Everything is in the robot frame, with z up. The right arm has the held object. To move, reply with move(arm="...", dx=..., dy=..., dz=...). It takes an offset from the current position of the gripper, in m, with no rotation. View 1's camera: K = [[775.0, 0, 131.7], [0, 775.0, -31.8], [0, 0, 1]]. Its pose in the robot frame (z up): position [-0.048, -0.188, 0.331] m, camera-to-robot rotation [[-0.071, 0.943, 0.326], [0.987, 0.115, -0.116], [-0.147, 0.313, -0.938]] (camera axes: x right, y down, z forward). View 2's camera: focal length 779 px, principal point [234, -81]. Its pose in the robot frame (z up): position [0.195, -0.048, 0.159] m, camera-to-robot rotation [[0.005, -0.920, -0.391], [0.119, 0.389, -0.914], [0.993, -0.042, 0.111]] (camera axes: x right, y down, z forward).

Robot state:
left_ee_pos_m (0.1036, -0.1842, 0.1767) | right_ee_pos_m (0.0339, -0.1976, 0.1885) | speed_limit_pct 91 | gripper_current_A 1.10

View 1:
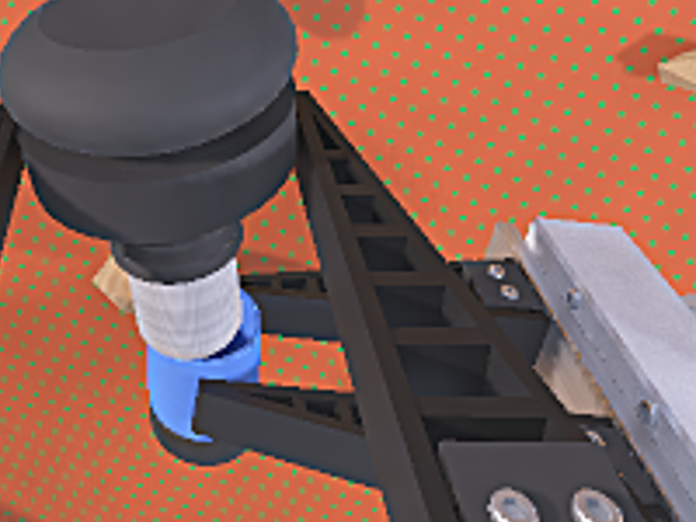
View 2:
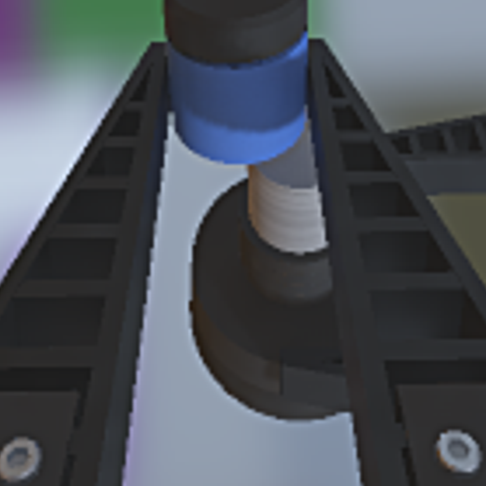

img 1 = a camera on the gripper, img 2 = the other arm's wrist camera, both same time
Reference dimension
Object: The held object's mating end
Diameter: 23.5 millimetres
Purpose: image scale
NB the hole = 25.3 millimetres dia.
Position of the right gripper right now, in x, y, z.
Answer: (0.0339, -0.1976, 0.1885)

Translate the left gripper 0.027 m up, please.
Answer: move(arm="left", dx=0.0000, dy=0.0000, dz=0.0270)
